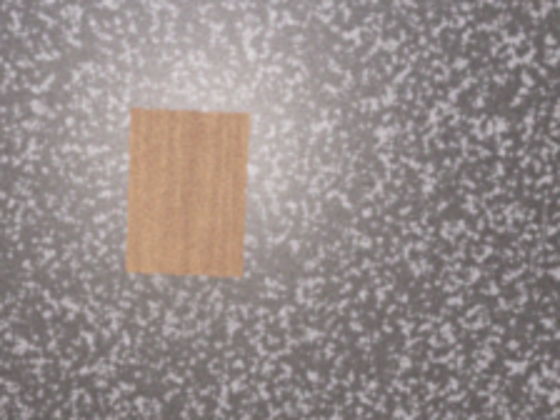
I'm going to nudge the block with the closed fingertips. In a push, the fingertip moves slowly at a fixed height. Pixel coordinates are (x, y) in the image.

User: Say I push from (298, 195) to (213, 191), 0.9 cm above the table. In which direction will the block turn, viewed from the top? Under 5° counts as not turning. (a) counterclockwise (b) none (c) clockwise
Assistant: b
